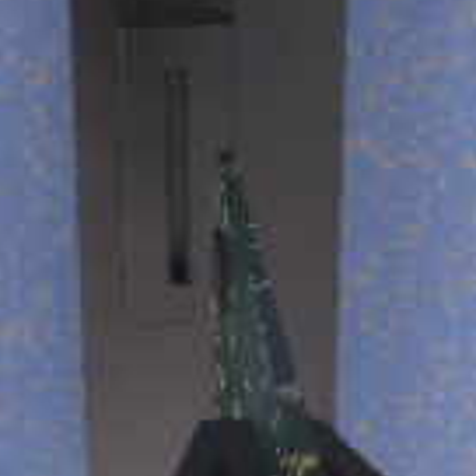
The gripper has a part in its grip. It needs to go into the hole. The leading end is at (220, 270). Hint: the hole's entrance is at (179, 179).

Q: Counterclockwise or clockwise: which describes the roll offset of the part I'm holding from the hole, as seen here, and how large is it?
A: Clockwise, 2°.
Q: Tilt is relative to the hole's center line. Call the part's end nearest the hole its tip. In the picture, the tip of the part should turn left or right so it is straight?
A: left
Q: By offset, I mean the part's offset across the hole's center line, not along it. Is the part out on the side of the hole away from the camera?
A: Yes
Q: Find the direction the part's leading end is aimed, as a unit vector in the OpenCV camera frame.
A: [-0.03, -0.36, 0.93]
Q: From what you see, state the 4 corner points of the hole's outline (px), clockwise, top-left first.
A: (170, 73), (186, 72), (188, 280), (173, 281)
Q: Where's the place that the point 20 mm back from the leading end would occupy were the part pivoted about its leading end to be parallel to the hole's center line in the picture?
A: (242, 344)
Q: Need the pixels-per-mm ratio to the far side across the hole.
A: 7.4
